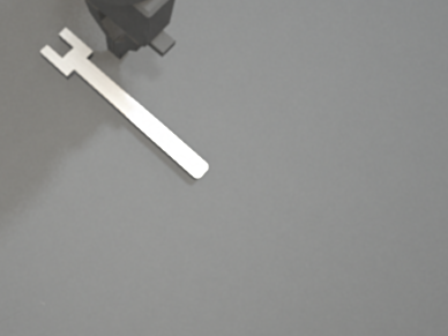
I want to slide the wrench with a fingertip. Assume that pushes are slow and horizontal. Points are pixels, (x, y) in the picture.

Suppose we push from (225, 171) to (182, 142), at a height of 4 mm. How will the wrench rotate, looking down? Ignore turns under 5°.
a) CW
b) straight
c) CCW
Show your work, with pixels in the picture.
In the picture, it goes mostly left.
The center of mass is at (118, 99).
The push's line passes through the center of mass.
Pushing left, through the center of mass, slides it with almost no turn.
Answer: b
